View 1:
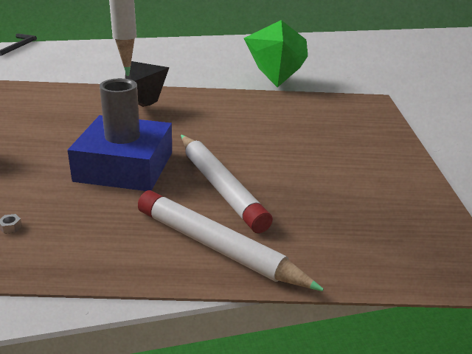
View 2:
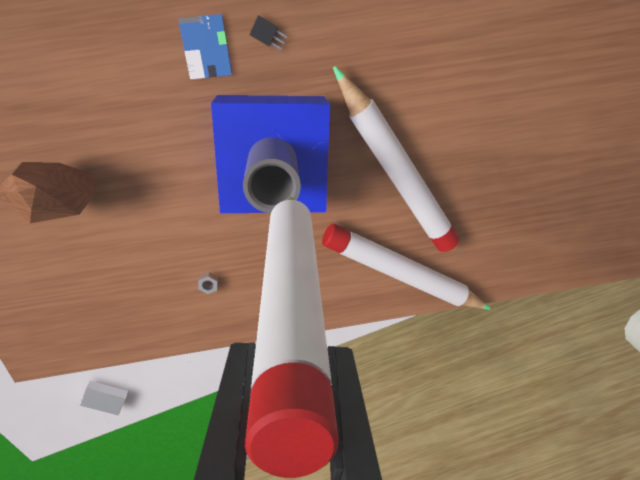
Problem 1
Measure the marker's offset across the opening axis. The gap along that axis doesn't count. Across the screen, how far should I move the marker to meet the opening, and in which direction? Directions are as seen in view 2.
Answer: 9 mm to the left
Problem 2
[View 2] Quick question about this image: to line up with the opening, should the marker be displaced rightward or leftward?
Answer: It should be displaced leftward.
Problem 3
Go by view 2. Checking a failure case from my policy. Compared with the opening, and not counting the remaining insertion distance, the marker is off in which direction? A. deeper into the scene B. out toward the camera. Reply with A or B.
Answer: A
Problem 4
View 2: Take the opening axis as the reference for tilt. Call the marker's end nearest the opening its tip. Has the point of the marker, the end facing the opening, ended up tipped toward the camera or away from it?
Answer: Away from it
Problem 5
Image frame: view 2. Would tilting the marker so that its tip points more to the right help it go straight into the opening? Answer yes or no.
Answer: no
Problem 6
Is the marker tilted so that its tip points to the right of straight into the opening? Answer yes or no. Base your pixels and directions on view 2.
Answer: yes
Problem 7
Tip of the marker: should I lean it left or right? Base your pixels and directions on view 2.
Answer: Left.
